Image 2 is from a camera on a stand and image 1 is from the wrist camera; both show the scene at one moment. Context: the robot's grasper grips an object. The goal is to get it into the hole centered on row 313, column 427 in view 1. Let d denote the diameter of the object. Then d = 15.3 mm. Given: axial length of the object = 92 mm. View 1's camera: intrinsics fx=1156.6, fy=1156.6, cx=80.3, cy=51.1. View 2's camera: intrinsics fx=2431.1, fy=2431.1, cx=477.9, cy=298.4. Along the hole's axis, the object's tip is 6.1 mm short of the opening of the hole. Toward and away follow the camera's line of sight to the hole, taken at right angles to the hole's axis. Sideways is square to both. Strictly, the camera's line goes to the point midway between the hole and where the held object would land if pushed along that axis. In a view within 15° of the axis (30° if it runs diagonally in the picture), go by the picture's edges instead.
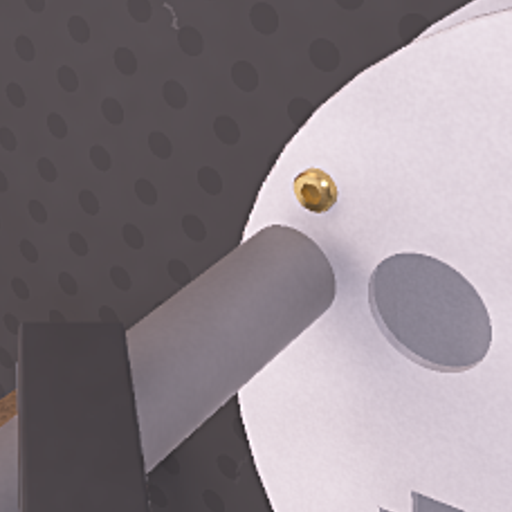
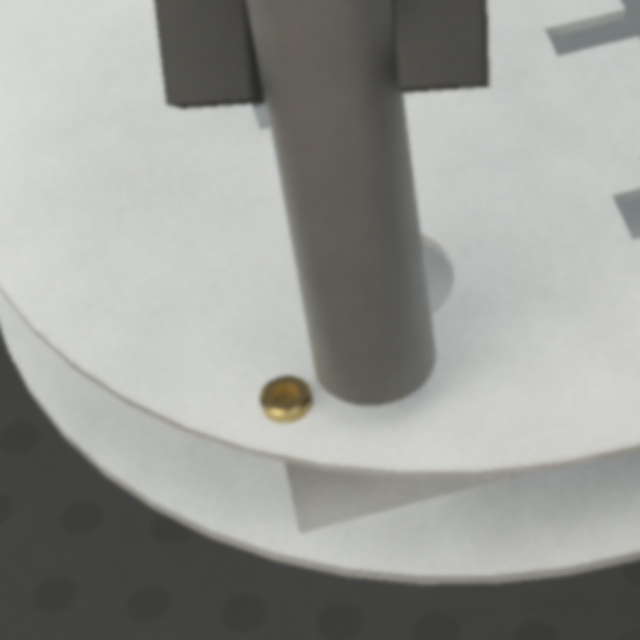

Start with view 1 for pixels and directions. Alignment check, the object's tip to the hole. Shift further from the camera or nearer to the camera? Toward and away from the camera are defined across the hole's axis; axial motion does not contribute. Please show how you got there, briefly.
View 1: tip at (291, 271), hole at (427, 313)
View 2: tip at (374, 359), hole at (381, 279)
Let g be the gap along the axis, d the offset away from view 1's camera, and s the offset downward in view 1
s ≈ -17.3 mm
In view 1 it looks 9.5 mm out along the axis: 0.66 g + 0.75 d + 0.05 s = 9.5
In view 2 it looks -9.6 mm out along the axis: 0.69 g - 0.39 d + 0.61 s = -9.6
Solving: g = 6.1 mm, d = 8.4 mm
Final answer: nearer

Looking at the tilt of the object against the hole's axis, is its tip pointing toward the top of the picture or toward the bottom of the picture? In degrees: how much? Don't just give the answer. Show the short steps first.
Tip at (291, 271)
50 mm back along its center line: (67, 456)
If it were straight, that would be at (67, 456)
The difference has a component of 0.0 px toward the bottom of the picture
At about 8.49 px/mm, that's 0.0 / 8.49 = 0.0 mm
Its back end leans asin(0.0 / 50) = 0° that way
Final answer: 0°

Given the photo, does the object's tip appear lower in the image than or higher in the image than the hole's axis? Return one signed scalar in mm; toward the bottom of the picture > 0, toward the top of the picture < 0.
-17.3
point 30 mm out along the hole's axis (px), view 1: (318, 425)
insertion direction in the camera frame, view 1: [0.67, -0.32, 0.67]
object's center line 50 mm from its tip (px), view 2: (328, 55)
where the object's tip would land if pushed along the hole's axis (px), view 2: (379, 391)
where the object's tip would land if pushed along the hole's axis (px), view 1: (312, 253)

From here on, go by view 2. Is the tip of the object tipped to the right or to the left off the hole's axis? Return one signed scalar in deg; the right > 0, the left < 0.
0
